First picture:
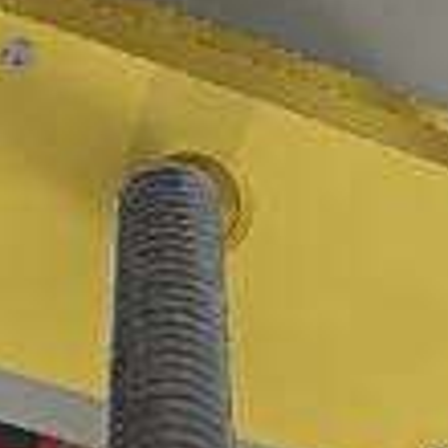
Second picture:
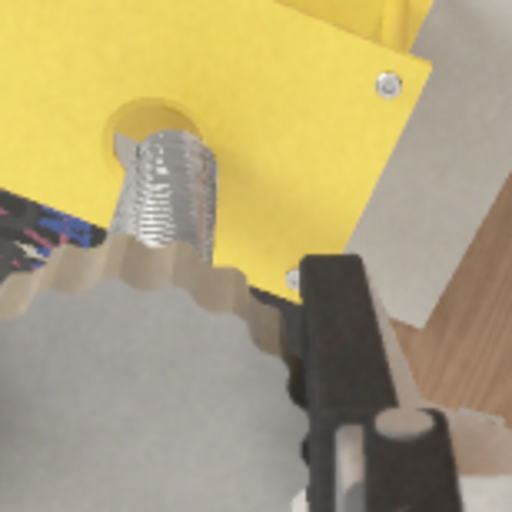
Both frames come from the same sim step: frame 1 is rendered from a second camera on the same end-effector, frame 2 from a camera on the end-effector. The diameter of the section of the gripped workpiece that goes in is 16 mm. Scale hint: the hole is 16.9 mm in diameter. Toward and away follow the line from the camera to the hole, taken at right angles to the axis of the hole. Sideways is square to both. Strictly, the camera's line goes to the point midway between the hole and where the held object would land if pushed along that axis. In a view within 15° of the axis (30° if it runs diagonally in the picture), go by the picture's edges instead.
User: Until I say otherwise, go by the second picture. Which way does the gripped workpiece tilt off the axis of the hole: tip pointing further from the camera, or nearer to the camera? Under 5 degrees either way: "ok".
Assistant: Further
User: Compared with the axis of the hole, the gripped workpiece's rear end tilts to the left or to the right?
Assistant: Right
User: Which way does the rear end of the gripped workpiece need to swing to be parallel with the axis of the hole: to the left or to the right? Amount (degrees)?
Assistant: Left, 3 degrees
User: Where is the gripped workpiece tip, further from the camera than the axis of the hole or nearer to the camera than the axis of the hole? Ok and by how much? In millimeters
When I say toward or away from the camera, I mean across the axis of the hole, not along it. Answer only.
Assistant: 0 mm
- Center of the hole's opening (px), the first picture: (186, 207)
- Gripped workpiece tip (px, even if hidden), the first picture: (168, 204)
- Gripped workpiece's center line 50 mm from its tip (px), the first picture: (168, 409)
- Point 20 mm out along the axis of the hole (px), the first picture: (209, 252)
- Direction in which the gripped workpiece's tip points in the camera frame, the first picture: [0.00, -0.52, 0.85]
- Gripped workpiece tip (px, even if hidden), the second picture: (173, 171)
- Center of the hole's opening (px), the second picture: (158, 151)
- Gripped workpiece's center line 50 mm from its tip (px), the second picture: (155, 271)
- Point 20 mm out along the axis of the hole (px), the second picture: (134, 207)
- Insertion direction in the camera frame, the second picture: [0.12, -0.57, 0.81]
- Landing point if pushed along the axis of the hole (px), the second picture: (177, 161)
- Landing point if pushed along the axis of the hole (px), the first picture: (165, 197)
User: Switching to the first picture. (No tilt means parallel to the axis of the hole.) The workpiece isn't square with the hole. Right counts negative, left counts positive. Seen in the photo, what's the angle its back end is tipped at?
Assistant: 13°
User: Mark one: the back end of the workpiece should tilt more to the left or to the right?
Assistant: right
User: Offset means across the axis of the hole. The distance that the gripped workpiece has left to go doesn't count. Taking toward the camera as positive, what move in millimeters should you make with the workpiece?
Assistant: -3 mm
